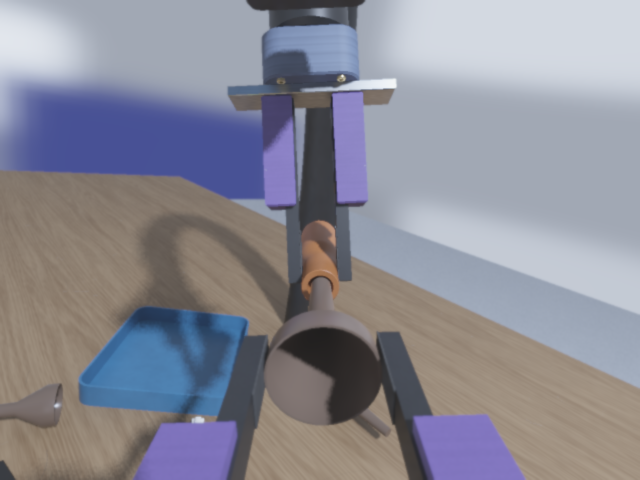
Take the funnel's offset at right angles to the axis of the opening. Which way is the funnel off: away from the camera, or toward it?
toward
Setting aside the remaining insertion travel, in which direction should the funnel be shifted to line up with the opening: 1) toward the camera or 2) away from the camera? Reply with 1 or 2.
2
